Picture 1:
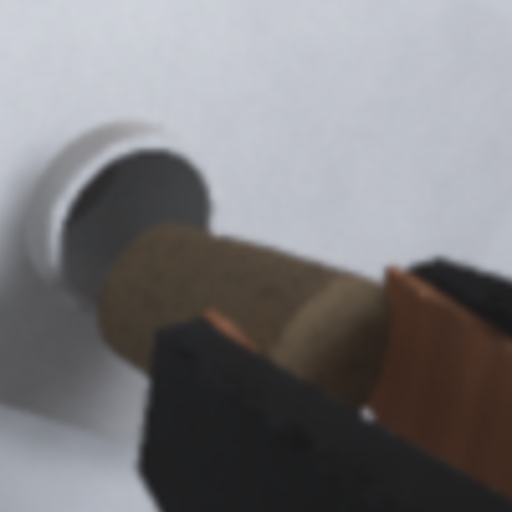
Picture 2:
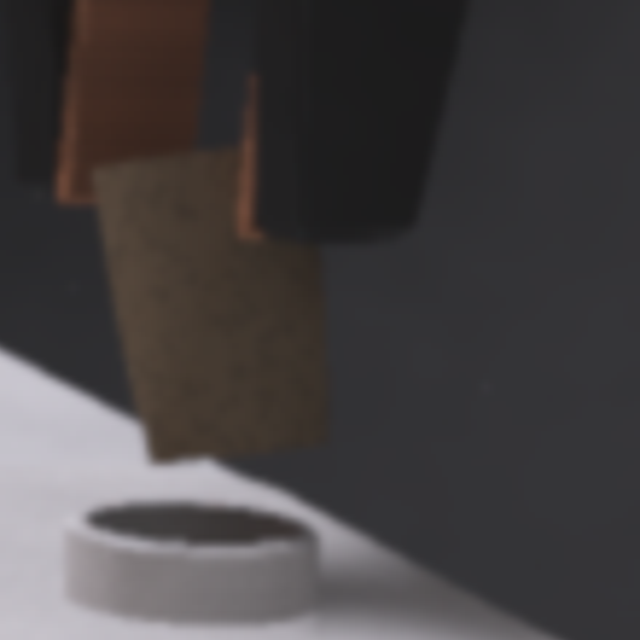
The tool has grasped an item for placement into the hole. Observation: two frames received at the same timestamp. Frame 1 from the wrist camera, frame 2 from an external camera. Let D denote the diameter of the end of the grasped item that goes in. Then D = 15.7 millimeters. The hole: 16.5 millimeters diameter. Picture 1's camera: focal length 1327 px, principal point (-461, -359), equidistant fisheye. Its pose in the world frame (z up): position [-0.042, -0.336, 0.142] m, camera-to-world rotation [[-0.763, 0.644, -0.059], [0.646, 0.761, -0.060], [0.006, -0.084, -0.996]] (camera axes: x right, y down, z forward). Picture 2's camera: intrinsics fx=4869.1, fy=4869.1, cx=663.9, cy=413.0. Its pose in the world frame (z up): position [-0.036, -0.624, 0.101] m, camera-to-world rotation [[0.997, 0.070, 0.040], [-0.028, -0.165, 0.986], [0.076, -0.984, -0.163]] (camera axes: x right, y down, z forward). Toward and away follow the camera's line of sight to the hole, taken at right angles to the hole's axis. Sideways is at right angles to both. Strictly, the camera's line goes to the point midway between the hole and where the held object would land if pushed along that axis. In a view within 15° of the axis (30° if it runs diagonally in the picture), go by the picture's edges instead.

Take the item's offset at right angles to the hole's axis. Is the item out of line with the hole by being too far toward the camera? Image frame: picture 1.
No
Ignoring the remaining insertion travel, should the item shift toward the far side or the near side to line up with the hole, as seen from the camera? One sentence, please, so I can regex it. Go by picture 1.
It should shift toward the near side.
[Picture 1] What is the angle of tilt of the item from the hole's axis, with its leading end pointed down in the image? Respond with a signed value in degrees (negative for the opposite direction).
9
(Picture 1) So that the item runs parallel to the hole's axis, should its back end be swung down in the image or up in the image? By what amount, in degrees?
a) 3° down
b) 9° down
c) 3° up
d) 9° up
b
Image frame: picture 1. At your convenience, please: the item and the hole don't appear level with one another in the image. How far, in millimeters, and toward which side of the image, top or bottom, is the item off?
Toward the bottom, 4 mm
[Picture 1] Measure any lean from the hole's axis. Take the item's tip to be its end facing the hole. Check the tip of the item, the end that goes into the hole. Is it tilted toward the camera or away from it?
Toward the camera
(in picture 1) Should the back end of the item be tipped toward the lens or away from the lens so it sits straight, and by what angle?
Toward the lens, 11°
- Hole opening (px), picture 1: (137, 229)
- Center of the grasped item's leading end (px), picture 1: (154, 291)
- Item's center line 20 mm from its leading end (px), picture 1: (304, 361)
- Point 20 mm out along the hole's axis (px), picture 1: (236, 304)
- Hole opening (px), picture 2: (193, 524)
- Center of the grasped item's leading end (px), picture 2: (239, 455)
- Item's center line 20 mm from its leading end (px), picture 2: (206, 192)
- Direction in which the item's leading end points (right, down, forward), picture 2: [0.12, 0.99, 0.01]
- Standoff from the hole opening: 5 mm
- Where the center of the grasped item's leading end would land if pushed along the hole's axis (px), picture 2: (236, 518)
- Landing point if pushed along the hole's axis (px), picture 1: (133, 274)
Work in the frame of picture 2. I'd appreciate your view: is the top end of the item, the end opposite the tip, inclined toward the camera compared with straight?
No
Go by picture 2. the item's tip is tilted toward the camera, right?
yes
